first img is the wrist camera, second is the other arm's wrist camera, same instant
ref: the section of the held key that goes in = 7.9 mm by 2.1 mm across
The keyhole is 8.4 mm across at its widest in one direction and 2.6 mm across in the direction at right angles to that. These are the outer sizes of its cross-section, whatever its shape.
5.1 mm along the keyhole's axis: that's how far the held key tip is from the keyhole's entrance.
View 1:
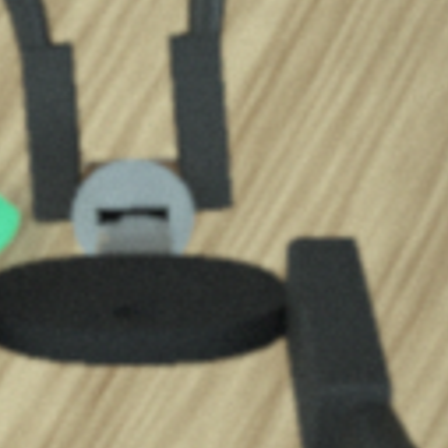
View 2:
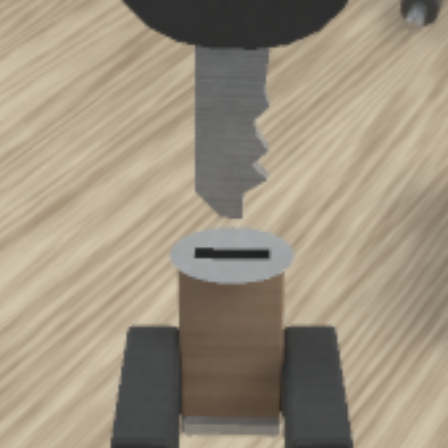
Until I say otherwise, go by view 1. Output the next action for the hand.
Roll the held key 2° counterclockwise, as seen from its tail end. Then slide it straight in.
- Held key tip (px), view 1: (133, 225)
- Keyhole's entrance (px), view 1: (133, 218)
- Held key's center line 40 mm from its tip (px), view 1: (134, 326)
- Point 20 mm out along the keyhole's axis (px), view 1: (135, 259)
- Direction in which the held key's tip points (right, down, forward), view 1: [0.00, 0.03, 1.00]
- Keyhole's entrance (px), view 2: (232, 254)
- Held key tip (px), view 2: (231, 214)
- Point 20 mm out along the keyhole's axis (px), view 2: (232, 84)
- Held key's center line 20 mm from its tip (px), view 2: (233, 39)
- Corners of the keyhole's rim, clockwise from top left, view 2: (195, 248), (269, 249), (269, 260), (193, 258)
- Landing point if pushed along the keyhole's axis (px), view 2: (231, 255)
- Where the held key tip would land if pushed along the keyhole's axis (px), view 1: (133, 216)
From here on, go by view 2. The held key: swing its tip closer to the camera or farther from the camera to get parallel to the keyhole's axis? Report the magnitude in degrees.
0°
